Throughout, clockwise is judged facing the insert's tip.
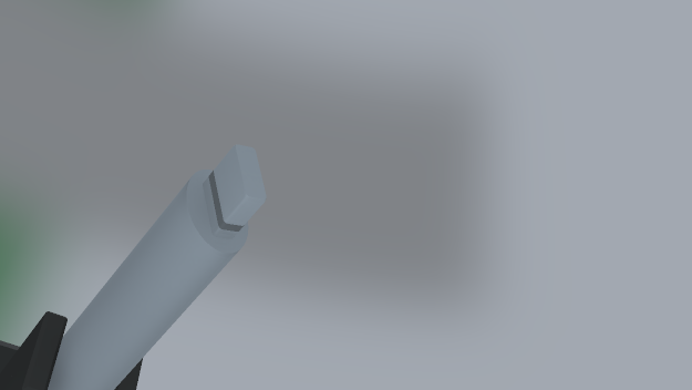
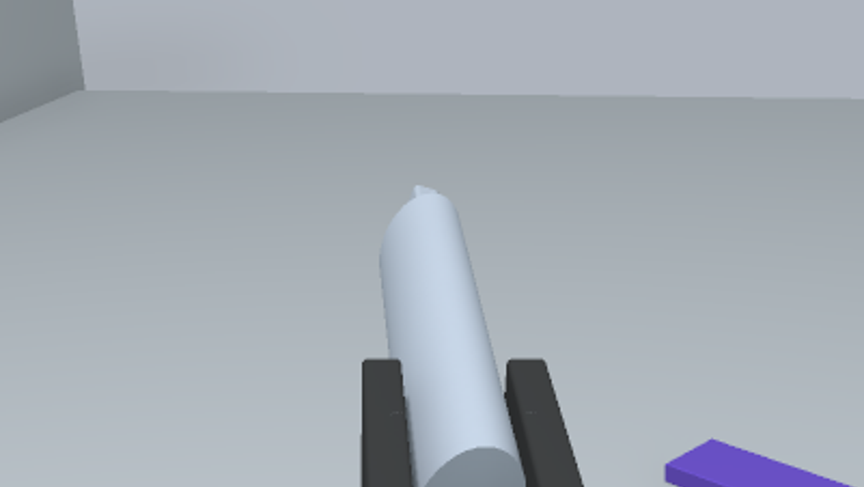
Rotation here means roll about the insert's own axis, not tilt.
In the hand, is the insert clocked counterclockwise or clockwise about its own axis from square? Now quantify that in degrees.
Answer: Counterclockwise, 18°
